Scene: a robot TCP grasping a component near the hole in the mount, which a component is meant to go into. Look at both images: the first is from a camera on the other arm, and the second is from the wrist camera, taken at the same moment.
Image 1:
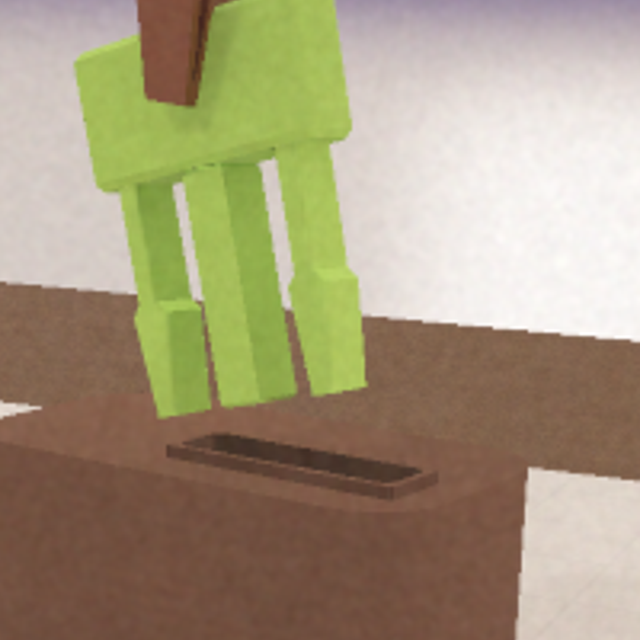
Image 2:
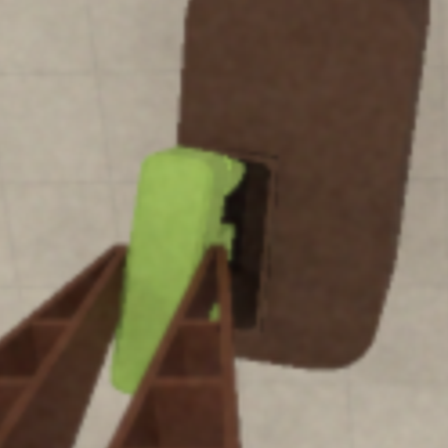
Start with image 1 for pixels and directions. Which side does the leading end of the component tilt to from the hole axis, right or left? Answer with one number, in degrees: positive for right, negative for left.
10

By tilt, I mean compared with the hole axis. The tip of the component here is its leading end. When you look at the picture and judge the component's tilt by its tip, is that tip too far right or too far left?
The tip is too far right.

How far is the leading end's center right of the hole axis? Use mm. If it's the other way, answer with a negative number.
-5

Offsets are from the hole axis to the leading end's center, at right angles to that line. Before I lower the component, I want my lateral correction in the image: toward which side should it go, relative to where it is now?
The right.

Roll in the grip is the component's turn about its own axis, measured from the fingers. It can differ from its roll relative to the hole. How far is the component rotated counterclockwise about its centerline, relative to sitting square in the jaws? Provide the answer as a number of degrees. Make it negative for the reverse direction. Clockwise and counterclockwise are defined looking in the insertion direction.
-10

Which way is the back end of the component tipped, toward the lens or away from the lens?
Away from the lens

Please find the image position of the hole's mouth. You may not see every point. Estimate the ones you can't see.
(299,456)

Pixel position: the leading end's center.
(259,402)

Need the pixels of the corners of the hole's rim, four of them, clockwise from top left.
(176,443), (218,432), (428,470), (389,484)

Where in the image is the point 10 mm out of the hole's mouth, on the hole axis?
(300,381)

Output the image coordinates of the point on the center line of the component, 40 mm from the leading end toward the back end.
(206,79)

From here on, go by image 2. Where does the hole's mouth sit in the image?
(238,246)

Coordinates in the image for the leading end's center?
(210,239)

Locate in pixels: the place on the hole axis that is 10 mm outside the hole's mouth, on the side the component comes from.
(226,266)

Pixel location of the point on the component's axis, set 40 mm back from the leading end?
(168,272)

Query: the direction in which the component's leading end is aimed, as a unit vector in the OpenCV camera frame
[-0.03, -0.15, 0.99]

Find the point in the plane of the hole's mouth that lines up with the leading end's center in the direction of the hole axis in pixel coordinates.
(219,225)

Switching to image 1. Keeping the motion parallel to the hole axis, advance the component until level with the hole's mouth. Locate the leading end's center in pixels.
(259,457)

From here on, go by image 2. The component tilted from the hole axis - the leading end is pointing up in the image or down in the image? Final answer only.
down

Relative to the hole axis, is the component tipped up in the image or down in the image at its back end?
up
